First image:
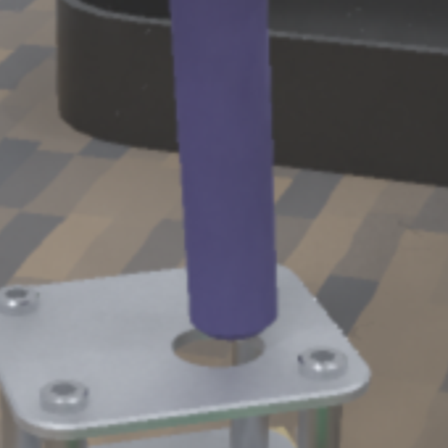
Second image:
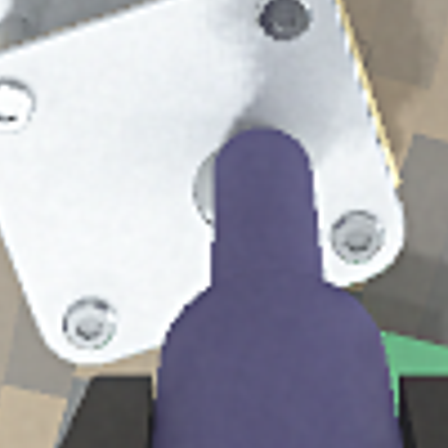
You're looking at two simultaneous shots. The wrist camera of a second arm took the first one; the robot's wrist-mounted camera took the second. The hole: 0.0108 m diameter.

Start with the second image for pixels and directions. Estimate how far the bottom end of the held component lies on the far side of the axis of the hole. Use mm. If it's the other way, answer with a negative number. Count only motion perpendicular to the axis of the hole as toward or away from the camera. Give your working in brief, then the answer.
The second image: leading end at x=262, y=169, hole at x=244, y=189
The first image: leading end at x=234, y=326, hole at x=218, y=346
Let g be the gap along the axis, d the offset away from the second image's camera, and s the offset to the right in the second image
s ≈ 2.2 mm
In the second image it looks -1.6 mm out along the axis: 0.37 g + 0.93 d - 0.01 s = -1.6
In the first image it looks 2.3 mm out along the axis: 0.9 g - 0.44 d + 0.08 s = 2.3
Solving: g = 1.3 mm, d = -2.2 mm
Final answer: -2.2
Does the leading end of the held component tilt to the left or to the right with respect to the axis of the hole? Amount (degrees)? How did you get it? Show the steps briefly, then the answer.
Leading end at x=262, y=169
50 mm back along its center line: x=274, y=395
If it were straight, that would be at x=314, y=395
The difference has a component of 39.3 px to the left
At about 12.63 px/mm, that's 39.3 / 12.63 = 3.1 mm
Its back end leans asin(3.1 / 50) = 4° that way, so its leading end points to the right
Final answer: 4° right
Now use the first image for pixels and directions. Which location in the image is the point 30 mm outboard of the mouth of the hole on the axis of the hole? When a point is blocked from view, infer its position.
x=222, y=94
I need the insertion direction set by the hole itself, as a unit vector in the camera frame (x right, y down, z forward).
[0.04, 0.85, 0.53]
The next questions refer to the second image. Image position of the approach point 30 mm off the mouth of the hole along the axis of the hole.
x=269, y=311
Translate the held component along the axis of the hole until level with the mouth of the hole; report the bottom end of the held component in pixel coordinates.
x=261, y=165
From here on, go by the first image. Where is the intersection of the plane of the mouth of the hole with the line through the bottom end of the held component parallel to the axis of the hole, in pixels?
x=233, y=336
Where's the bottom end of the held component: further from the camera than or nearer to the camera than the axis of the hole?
Further
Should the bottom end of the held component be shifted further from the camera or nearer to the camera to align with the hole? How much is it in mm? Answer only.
2.6 mm nearer
